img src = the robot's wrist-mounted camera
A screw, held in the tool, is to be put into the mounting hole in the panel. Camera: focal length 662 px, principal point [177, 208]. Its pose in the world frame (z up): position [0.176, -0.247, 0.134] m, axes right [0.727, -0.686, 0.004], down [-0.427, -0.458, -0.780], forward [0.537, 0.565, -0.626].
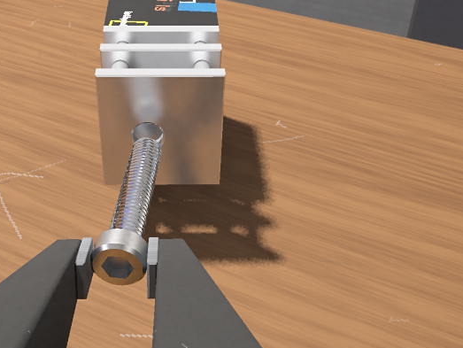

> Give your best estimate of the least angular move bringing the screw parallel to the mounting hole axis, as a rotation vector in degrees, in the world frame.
[0, 0, 7]
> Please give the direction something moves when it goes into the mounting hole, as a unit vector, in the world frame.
[0.68, 0.74, 0.00]
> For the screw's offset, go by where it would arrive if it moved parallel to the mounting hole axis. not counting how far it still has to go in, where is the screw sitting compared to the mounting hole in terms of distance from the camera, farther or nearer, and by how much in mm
nearer, 2 mm
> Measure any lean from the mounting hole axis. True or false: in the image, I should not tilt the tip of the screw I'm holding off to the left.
False
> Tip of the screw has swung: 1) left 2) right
2
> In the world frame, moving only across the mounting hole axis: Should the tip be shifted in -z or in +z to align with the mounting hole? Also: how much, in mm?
-z, 2 mm
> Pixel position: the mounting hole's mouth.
[147, 137]
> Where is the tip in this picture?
[147, 149]
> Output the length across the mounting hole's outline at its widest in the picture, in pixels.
30 px
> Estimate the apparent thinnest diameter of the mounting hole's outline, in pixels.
25 px
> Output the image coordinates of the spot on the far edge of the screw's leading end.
[146, 161]
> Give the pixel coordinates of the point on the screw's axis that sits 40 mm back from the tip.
[121, 252]
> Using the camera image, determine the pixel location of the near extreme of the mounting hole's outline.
[148, 124]
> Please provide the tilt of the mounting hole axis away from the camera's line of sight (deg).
32.6°
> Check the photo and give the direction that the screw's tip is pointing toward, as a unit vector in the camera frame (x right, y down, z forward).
[0.11, -0.63, 0.77]
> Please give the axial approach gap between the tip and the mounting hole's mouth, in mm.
9 mm
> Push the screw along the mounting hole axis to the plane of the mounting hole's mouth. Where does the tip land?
[148, 130]
